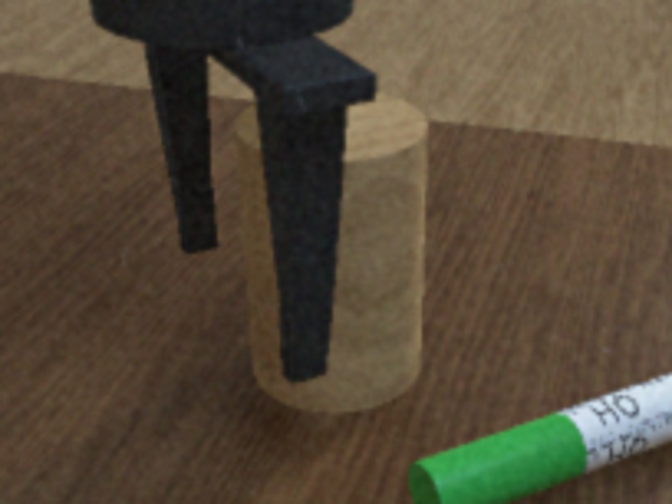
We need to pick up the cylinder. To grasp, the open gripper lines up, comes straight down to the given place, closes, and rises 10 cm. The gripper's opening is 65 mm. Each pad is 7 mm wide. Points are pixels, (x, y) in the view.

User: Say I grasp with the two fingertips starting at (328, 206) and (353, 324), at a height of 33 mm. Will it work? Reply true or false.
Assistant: true
